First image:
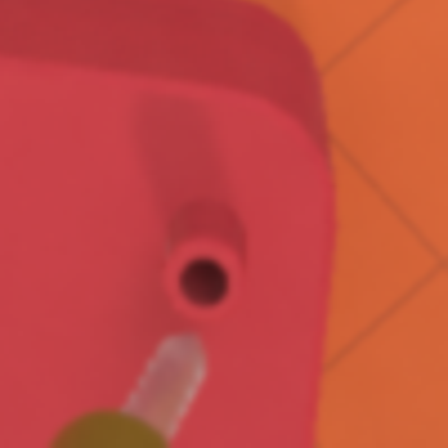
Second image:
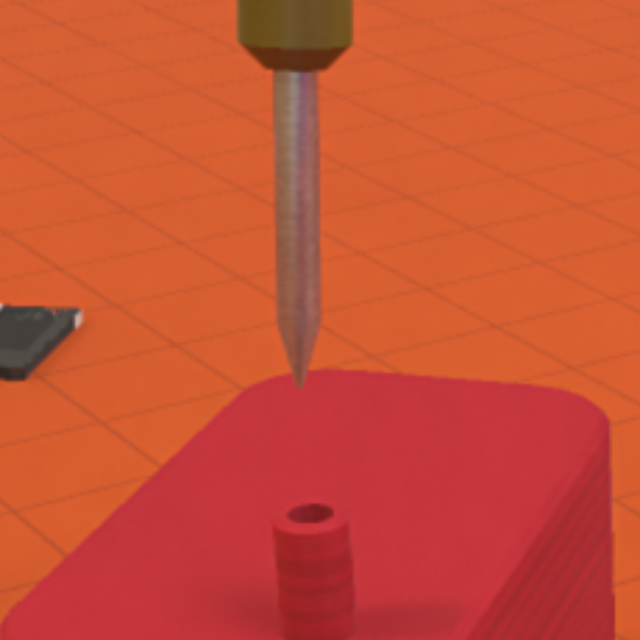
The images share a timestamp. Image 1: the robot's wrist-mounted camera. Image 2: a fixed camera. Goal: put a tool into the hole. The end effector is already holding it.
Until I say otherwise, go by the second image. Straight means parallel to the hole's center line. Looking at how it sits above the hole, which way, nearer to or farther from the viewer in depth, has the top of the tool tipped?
Away from the viewer
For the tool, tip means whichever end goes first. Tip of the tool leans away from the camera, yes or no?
No
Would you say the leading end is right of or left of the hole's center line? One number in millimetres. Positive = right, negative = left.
0
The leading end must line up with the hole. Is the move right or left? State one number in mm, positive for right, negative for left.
0
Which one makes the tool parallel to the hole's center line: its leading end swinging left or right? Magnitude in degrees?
Right, 3°
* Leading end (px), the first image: [195, 336]
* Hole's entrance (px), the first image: [204, 282]
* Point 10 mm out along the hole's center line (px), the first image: [201, 327]
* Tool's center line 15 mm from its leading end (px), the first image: [154, 410]
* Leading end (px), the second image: [299, 387]
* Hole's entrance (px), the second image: [310, 513]
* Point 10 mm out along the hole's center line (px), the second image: [302, 401]
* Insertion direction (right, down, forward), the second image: [-0.02, 0.92, 0.40]
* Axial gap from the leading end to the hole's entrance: 11 mm
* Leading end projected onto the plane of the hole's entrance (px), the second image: [308, 511]
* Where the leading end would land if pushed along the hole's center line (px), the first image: [198, 285]
